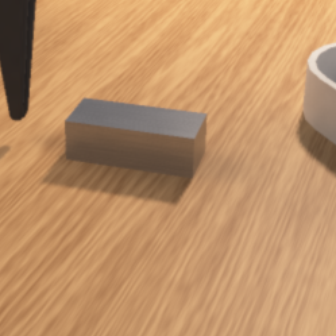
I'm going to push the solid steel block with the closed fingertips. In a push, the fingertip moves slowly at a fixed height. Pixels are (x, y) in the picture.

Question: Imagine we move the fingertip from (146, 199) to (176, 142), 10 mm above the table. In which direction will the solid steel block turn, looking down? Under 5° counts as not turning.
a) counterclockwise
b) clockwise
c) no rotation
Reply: a
